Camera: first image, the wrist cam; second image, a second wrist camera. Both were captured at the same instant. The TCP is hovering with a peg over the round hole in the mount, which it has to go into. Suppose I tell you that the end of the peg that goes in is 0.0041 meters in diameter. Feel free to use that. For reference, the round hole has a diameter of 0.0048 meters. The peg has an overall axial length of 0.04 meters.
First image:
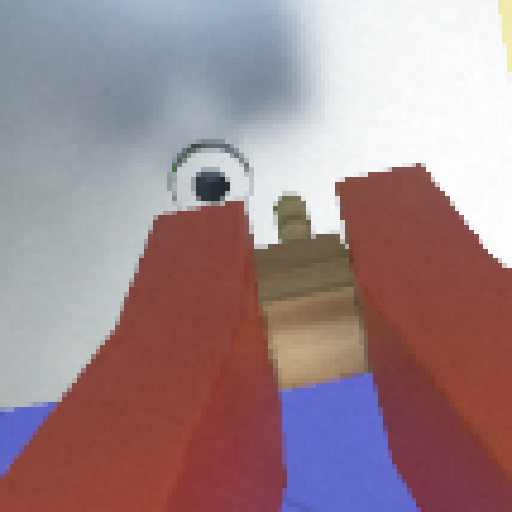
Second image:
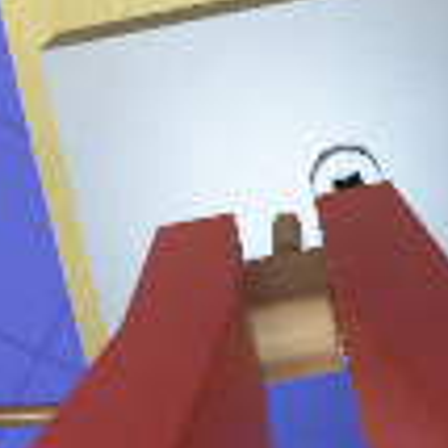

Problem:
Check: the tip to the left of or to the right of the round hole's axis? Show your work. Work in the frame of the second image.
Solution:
Tip at (286, 224), round hole at (347, 183)
Gap along the axis ≈ 14.8 mm
Pushed straight in, it lands at (282, 194)
Its miss has a component of 65.7 px left
Scale that way ≈ 6.66 px/mm
Offset = 65.7 / 6.66 = 9.9 mm
=> Left
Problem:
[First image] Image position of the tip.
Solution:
(290, 209)
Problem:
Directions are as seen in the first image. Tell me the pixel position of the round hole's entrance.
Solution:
(211, 186)
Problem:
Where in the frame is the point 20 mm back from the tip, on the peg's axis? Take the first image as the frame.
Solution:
(302, 266)
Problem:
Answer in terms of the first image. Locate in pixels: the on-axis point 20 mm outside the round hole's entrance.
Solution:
(209, 235)
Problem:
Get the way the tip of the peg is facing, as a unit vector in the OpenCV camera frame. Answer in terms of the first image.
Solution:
[-0.02, -0.15, 0.99]
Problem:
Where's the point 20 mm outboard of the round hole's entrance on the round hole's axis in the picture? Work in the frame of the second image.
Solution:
(361, 225)
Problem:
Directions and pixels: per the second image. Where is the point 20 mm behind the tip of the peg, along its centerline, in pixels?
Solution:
(290, 275)
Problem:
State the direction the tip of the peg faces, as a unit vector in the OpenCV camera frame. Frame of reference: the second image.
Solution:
[0.02, -0.15, 0.99]
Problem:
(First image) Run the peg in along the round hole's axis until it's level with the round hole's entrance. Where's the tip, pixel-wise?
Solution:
(285, 174)
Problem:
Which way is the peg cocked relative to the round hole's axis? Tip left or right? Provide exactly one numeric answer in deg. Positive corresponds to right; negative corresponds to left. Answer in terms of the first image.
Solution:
-1
